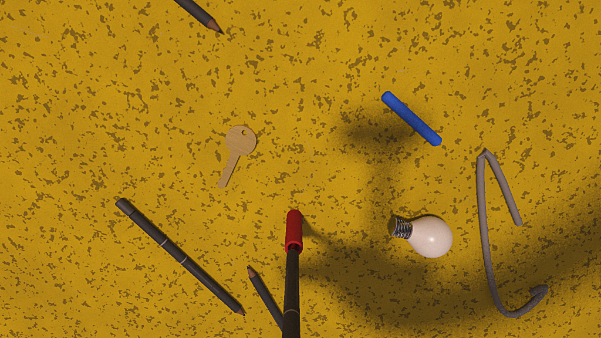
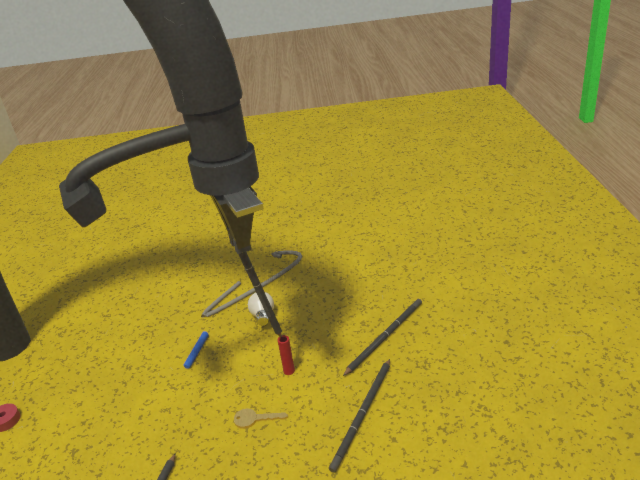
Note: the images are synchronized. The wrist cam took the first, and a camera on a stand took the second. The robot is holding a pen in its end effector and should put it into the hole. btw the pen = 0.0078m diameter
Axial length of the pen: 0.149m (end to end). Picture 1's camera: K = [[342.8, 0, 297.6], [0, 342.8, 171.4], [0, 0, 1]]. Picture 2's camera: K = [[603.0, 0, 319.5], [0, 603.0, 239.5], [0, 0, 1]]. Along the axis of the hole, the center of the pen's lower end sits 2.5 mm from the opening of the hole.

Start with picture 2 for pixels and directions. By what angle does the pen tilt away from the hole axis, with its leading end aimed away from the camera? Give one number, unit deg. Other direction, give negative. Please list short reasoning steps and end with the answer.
Leading end at (281, 338)
50 mm back along its center line: (265, 304)
If it were straight, that would be at (274, 300)
The difference has a component of 1.3 px towards the camera
At about 0.61 px/mm, that's 1.3 / 0.61 = 2.1 mm
Its back end leans asin(2.1 / 50) = 2° that way, so its leading end points away from the camera
Answer: 2

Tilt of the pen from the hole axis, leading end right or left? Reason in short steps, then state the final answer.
Leading end at (281, 338)
50 mm back along its center line: (265, 304)
If it were straight, that would be at (274, 300)
The difference has a component of 9.1 px left
At about 1.01 px/mm, that's 9.1 / 1.01 = 9.0 mm
Its back end leans asin(9.0 / 50) = 10° that way, so its leading end points right
Answer: right

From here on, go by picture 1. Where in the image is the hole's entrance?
(293, 248)

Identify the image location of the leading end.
(292, 248)

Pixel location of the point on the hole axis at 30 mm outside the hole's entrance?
(293, 277)

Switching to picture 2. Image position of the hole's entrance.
(283, 338)

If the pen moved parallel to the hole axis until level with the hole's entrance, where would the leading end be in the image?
(281, 339)

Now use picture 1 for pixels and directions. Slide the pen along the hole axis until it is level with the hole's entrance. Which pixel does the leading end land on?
(292, 246)

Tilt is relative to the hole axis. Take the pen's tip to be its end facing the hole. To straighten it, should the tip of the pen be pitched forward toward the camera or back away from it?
The tip should be pitched forward toward the camera.

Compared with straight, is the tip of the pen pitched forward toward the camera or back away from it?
The tip is pitched back away from the camera.
